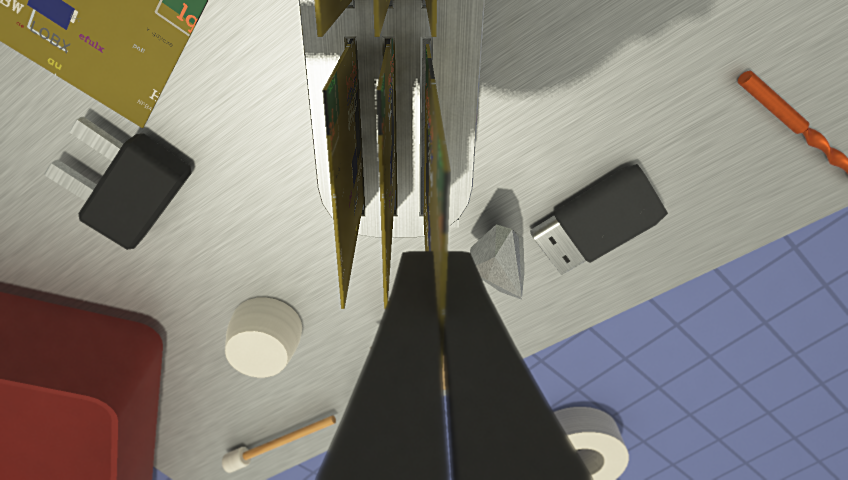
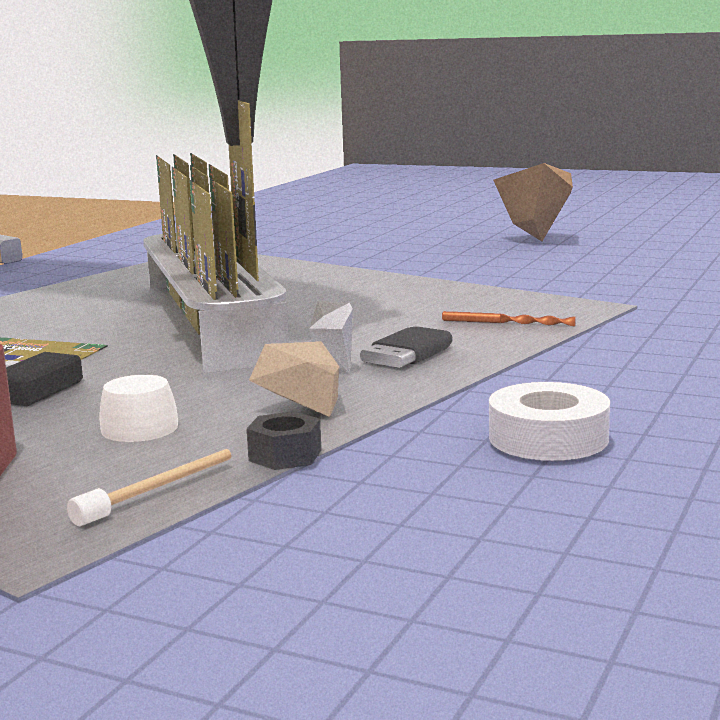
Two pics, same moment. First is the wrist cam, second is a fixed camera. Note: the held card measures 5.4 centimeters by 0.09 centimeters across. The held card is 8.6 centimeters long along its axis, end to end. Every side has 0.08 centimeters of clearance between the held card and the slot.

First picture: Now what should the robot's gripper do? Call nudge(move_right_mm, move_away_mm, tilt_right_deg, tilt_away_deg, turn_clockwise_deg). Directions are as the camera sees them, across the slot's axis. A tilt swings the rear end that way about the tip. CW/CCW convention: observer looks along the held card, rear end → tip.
nudge(0.0, 0.7, 0, 0, 0)

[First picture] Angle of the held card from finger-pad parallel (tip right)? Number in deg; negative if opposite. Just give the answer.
0

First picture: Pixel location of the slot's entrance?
[425, 134]

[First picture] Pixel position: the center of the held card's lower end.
[426, 140]

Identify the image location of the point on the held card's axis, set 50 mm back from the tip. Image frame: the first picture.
[432, 221]

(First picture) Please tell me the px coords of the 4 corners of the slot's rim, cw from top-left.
[422, 38], [431, 38], [428, 215], [420, 215]

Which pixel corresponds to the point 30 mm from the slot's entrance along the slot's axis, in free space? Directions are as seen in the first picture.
[428, 173]

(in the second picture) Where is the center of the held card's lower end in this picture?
[246, 270]

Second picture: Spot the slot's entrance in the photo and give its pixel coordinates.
[247, 283]

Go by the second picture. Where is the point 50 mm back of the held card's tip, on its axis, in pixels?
[241, 173]

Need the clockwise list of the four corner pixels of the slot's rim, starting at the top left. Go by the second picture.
[234, 273], [239, 272], [261, 294], [257, 295]

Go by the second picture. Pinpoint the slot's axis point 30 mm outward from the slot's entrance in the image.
[244, 226]

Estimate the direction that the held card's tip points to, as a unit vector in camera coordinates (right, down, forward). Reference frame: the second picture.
[0.03, 0.96, 0.29]

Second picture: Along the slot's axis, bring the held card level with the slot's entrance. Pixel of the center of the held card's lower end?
[247, 283]

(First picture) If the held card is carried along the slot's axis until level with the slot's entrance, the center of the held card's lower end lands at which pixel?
[425, 132]
